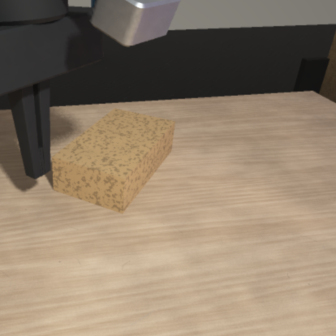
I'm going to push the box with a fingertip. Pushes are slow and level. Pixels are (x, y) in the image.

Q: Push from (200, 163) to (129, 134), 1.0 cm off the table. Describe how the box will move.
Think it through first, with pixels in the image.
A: In the image, it goes mostly left.
The center of mass is at (118, 153). Projected to the push's height, it's at (117, 160).
The push's line passes above the center of mass.
Pushing left, above the center of mass, turns it counterclockwise.
Answer: It slides, and turns counterclockwise by about 35° (seen from above).
